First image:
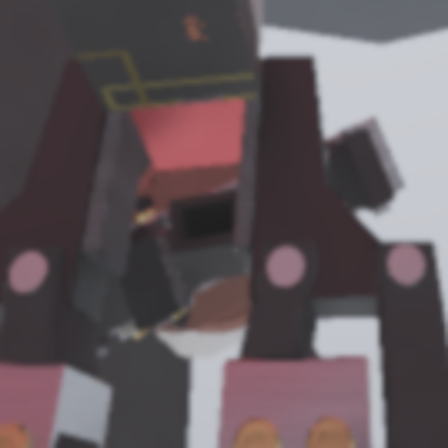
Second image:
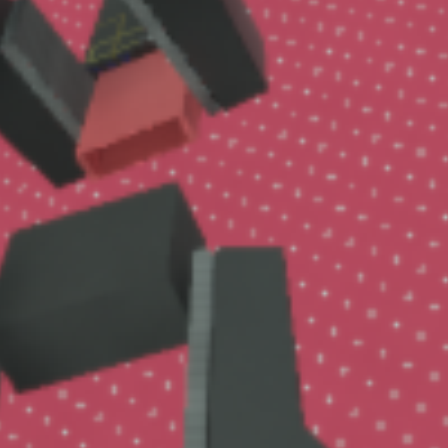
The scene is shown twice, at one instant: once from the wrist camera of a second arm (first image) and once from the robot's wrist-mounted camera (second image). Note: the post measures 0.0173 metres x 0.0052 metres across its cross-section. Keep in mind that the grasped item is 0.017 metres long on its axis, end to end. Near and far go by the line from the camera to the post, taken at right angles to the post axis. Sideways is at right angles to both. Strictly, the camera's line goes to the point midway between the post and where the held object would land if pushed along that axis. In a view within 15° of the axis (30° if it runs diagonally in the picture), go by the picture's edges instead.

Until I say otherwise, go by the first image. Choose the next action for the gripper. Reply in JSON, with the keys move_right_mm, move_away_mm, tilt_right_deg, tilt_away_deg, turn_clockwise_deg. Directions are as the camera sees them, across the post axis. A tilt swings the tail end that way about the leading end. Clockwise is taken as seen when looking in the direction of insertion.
{"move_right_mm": 0.6, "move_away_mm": 1.8, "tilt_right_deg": -1, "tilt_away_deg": -1, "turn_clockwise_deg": -5}
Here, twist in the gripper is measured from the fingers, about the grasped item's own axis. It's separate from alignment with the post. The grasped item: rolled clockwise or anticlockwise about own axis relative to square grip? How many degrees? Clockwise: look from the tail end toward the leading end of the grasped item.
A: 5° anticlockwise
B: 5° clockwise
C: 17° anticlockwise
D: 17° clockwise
C
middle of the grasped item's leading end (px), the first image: x=228, y=215
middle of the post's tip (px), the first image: x=209, y=150
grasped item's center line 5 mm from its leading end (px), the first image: x=232, y=225
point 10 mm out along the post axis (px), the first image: x=218, y=176
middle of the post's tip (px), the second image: x=136, y=147
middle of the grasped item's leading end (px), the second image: x=109, y=234
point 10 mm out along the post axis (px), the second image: x=128, y=188
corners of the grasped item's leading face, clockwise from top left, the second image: x=11, y=229, x=177, y=178, x=206, y=239, x=45, y=288
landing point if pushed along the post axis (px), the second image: x=131, y=137
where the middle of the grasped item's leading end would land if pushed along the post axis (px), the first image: x=209, y=161
